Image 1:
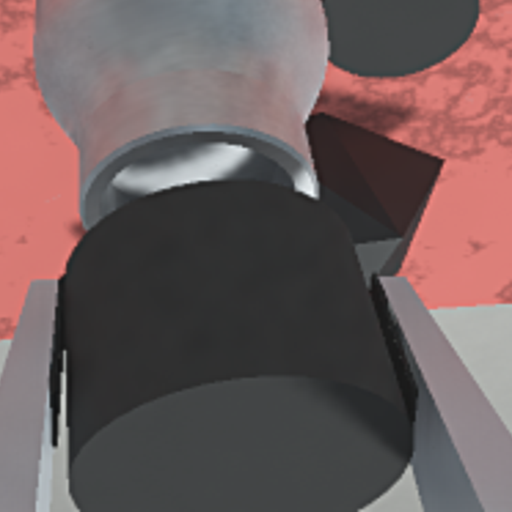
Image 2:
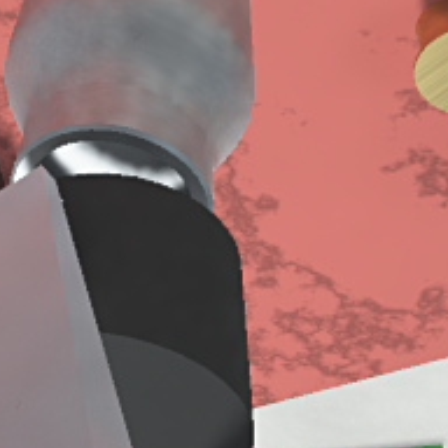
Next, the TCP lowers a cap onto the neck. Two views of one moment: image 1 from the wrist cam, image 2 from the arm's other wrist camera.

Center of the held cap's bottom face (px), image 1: [209, 273]
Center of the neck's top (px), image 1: [198, 207]
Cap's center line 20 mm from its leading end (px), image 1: [229, 394]
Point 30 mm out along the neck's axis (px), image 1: [218, 374]
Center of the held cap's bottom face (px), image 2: [114, 259]
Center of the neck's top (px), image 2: [109, 203]
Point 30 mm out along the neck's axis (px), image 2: [90, 334]
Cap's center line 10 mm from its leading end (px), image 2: [110, 306]
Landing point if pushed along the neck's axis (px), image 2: [121, 199]
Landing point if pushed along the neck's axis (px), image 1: [199, 196]
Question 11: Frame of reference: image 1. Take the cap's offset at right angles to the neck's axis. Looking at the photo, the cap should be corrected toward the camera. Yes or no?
No
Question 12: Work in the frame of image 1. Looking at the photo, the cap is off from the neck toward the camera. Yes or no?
Yes
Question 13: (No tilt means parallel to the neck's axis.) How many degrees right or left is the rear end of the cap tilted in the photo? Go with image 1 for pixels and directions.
2° right.
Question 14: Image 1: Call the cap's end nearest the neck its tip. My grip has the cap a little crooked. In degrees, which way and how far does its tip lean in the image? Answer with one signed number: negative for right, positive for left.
2°
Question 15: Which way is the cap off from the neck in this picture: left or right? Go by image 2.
right
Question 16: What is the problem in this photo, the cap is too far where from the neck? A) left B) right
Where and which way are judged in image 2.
B
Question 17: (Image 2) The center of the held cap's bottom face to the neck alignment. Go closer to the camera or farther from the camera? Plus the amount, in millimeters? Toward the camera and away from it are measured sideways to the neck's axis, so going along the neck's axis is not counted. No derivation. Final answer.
2.0 mm farther
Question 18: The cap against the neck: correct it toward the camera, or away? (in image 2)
away
